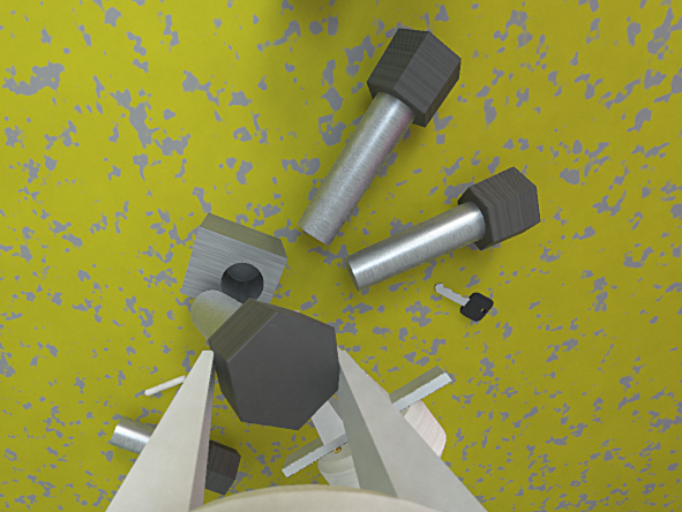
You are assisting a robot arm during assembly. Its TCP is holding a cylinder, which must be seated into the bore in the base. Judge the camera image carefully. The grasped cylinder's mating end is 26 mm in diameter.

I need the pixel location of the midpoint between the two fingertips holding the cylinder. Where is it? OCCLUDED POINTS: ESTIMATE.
(273,361)
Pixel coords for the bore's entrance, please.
(242,284)
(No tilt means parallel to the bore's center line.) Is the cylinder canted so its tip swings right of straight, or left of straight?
Left
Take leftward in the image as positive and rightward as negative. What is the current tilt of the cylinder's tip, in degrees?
16°
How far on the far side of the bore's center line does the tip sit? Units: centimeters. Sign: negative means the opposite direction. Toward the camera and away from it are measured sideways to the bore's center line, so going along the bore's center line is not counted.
1.55
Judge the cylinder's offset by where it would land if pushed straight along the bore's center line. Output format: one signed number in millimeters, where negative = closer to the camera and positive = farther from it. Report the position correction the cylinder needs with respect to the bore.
-15.5
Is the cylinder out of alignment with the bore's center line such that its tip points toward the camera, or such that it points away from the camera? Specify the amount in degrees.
Away, 14 degrees
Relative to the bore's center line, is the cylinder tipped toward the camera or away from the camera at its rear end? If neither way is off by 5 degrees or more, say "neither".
Toward
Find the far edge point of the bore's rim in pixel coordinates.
(238,304)
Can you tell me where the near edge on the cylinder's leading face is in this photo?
(213,290)
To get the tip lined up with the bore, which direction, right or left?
Right
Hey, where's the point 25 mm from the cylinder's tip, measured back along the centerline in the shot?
(222,320)
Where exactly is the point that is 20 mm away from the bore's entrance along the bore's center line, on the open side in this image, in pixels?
(241,295)
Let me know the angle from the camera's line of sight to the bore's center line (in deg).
18 degrees
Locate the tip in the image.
(212,312)
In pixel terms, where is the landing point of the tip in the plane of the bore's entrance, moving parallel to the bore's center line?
(214,303)
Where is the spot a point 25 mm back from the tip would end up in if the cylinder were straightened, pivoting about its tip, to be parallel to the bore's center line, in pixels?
(208,329)
